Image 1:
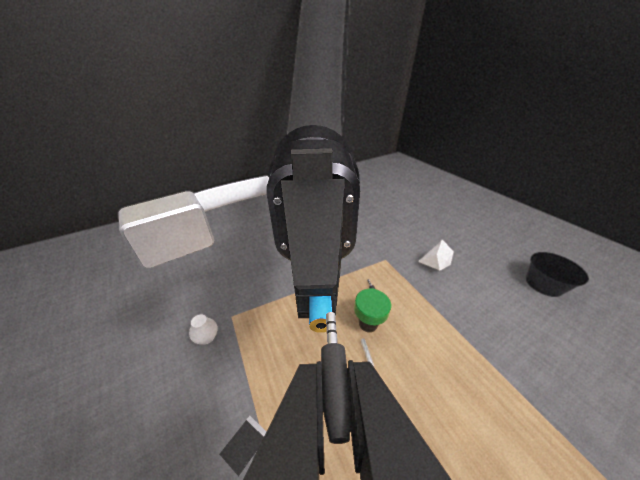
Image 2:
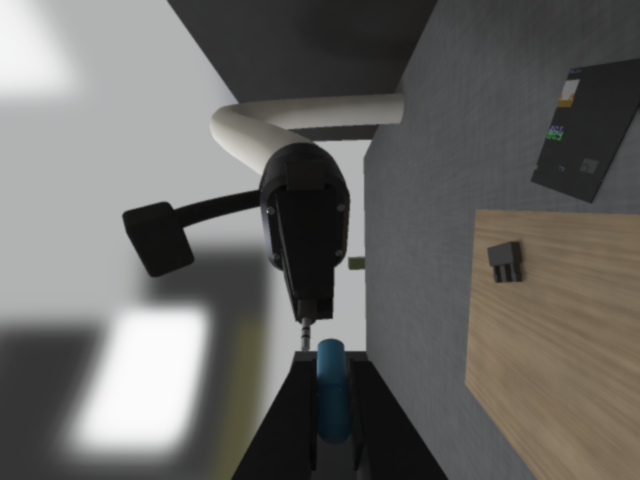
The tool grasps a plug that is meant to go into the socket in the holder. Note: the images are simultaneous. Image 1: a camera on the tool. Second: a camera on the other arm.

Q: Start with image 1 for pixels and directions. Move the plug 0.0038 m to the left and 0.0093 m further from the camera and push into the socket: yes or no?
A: Yes. It's already straight, so go ahead.
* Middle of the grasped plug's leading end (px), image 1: (330, 313)
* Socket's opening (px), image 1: (321, 325)
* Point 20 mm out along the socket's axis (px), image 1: (323, 377)
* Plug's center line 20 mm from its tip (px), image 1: (334, 368)
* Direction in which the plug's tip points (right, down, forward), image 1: [-0.03, -0.61, 0.79]
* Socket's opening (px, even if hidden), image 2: (330, 347)
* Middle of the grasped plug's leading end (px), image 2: (305, 349)
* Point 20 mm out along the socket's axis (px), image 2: (329, 304)
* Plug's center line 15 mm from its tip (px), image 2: (306, 317)
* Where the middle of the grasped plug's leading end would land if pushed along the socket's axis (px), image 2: (304, 353)
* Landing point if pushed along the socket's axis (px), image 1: (330, 310)
